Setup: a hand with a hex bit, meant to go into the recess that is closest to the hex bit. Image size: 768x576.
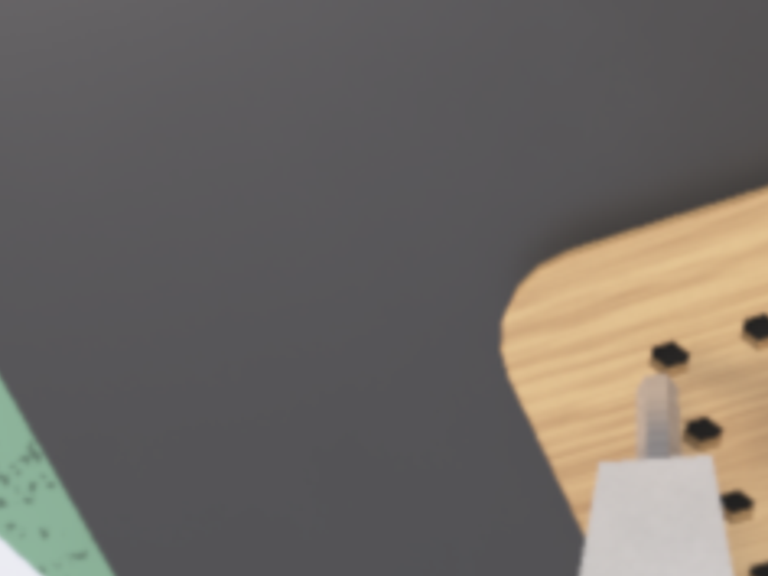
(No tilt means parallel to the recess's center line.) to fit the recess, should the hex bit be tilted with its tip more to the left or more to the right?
right

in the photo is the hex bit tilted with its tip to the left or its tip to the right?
left

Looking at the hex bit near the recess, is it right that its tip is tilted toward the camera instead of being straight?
Yes

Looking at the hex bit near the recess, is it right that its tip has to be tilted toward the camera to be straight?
No

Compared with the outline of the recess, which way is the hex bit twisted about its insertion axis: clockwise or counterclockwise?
It's twisted clockwise.

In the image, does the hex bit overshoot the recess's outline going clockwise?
Yes.

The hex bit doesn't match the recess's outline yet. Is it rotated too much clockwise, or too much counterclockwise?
It's rotated too much clockwise.

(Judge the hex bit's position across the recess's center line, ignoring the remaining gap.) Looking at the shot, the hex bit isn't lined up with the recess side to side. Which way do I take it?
Right
